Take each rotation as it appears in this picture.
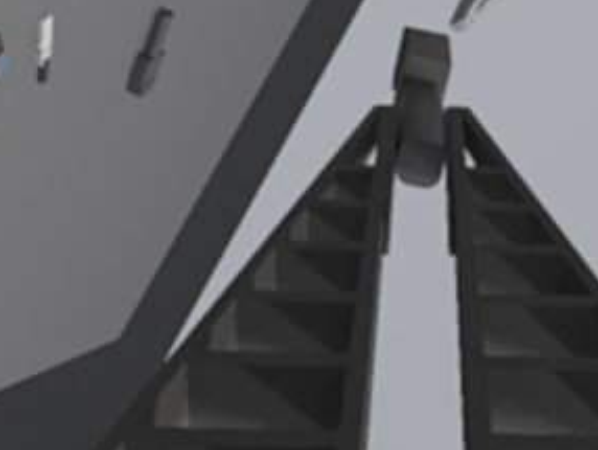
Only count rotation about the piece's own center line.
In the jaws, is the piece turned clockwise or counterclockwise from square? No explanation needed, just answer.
clockwise
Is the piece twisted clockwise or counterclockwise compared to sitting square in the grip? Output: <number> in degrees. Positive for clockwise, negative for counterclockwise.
+11
